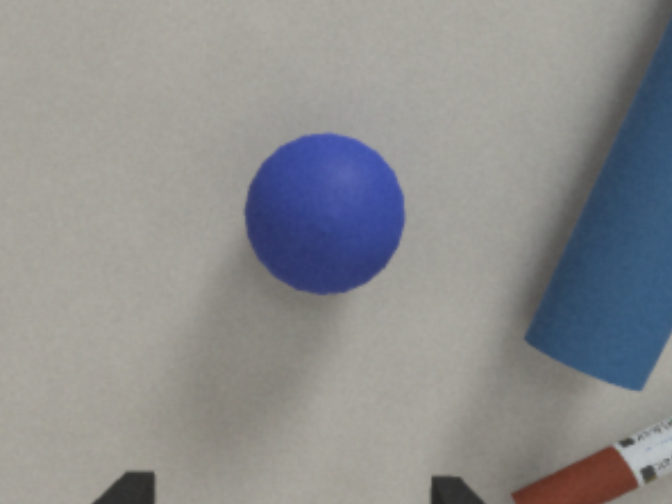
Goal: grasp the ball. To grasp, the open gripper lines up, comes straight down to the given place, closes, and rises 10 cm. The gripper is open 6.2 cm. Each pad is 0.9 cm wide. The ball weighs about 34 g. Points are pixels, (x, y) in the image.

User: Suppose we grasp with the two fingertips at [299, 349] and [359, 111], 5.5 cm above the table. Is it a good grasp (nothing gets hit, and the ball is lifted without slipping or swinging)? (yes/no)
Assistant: no
